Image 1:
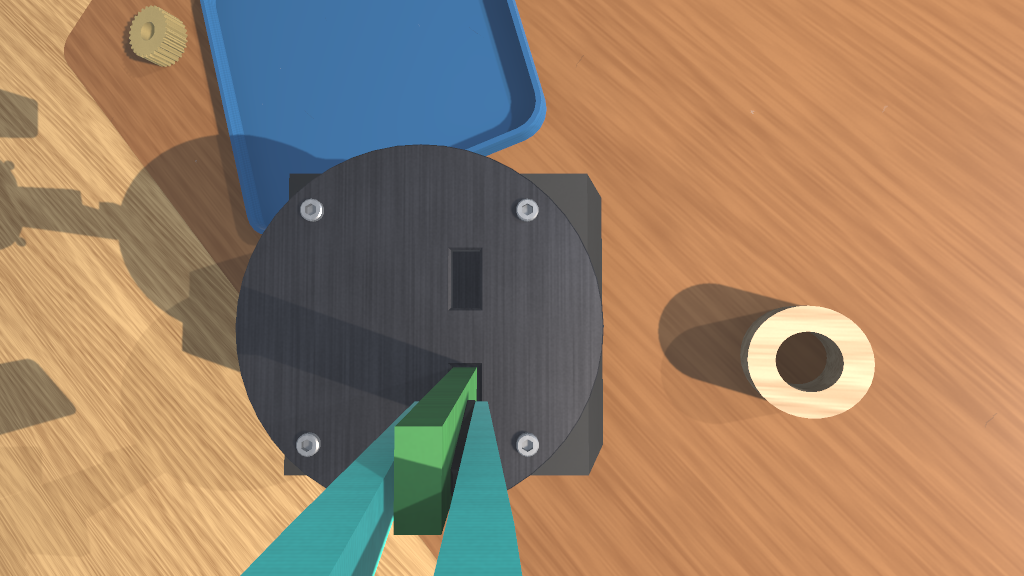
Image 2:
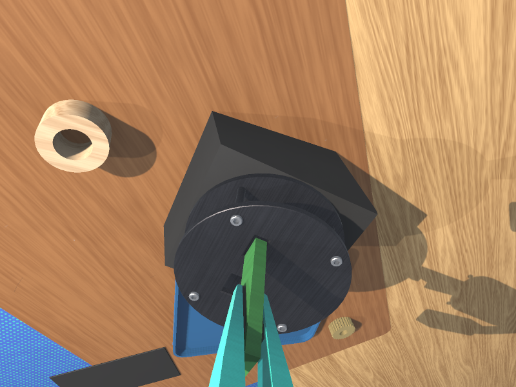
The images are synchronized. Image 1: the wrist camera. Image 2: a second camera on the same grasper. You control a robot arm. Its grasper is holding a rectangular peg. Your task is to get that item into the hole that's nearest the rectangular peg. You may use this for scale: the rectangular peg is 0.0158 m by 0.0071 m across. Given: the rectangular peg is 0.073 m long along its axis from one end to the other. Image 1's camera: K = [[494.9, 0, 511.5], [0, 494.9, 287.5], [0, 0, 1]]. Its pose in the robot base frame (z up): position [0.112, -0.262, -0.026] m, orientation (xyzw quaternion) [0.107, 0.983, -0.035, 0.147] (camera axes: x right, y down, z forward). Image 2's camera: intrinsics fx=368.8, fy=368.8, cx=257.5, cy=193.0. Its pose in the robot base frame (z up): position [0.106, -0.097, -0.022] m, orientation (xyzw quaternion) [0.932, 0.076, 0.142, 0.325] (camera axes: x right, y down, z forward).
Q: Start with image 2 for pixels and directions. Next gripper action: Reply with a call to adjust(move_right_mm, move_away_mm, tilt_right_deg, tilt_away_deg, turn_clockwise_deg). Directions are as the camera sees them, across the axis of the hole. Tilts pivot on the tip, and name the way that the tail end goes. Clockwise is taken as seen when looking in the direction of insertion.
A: adjust(0.1, -0.2, 0, 0, 0)
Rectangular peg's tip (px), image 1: (464, 394)
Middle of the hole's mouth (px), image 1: (464, 395)
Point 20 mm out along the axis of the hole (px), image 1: (457, 409)
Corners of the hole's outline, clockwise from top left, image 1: (450, 365), (479, 365), (479, 424), (449, 424)
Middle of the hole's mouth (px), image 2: (255, 248)
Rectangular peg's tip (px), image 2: (255, 249)
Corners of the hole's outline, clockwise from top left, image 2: (255, 235), (269, 241), (256, 261), (243, 255)
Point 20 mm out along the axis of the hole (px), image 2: (253, 273)
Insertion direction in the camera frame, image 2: [0.06, -0.54, 0.84]
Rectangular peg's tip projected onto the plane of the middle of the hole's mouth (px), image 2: (255, 248)
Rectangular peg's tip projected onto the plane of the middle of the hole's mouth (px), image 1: (464, 394)
